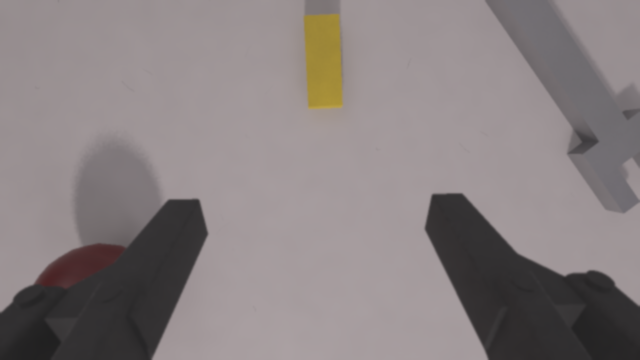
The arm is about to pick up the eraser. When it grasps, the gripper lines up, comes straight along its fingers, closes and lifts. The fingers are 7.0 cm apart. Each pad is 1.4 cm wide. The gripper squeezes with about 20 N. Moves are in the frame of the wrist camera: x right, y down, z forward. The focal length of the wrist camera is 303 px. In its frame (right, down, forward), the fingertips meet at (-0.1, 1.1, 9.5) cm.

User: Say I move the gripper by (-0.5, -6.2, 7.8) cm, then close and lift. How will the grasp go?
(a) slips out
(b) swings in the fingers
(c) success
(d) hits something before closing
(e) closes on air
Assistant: e

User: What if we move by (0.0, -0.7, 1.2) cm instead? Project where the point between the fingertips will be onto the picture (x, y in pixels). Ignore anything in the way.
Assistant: (316, 192)

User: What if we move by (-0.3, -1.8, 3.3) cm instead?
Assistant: (310, 162)

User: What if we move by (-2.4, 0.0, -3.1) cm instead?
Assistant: (201, 232)

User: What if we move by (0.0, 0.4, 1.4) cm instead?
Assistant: (316, 220)
